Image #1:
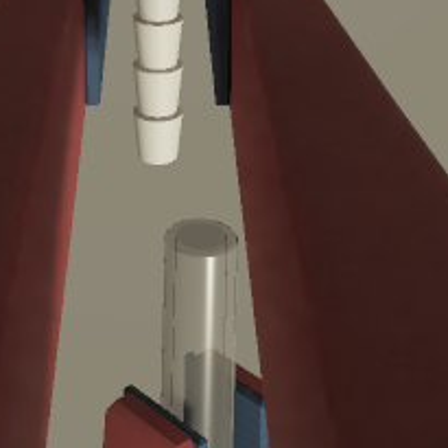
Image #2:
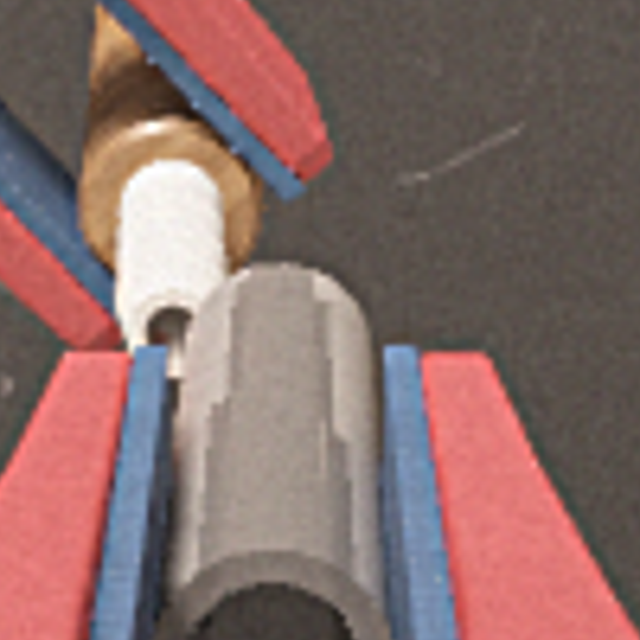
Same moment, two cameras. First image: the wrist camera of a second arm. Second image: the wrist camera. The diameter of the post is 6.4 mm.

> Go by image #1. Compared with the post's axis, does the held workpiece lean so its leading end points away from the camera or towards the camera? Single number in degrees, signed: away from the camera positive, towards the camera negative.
2
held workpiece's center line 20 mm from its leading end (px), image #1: [197, 389]
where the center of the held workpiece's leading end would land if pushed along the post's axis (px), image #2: [271, 286]
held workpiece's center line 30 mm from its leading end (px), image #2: [274, 572]
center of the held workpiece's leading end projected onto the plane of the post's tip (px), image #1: [201, 149]
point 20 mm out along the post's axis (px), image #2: [174, 461]
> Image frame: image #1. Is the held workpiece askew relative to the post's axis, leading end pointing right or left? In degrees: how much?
right, 1 degree
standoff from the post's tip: 11.4 mm
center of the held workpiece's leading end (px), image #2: [278, 353]
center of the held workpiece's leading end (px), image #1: [201, 235]
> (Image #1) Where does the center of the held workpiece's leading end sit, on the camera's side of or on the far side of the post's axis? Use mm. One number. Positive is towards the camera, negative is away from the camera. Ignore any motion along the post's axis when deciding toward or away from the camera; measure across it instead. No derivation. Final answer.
-1.7
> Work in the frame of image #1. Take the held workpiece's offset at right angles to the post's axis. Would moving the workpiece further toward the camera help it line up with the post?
Yes
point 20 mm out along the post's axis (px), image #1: [157, 307]
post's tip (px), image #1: [157, 155]
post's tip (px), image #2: [172, 333]
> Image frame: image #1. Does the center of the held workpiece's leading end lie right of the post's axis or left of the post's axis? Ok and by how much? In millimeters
right, 5.6 mm
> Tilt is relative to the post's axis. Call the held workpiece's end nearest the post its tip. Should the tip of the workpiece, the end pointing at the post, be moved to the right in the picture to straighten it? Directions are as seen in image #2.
No
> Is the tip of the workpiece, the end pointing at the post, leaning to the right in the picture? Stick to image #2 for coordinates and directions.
Yes
